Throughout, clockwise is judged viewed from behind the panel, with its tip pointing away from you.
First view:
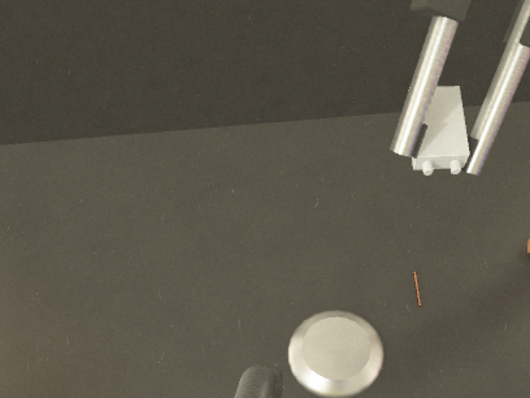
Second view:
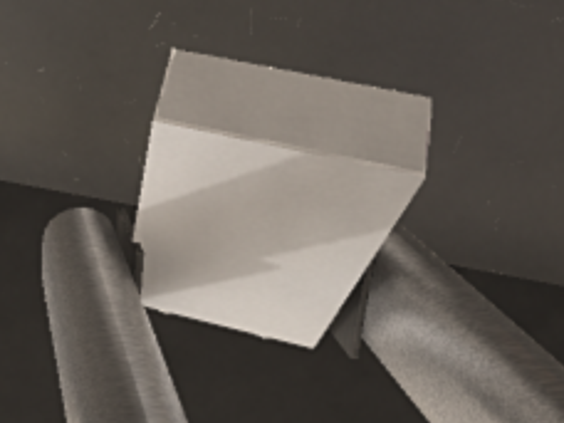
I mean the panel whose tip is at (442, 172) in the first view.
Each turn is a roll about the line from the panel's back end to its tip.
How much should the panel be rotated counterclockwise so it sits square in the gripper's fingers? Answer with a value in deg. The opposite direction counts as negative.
+18

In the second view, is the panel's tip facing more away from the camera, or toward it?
away
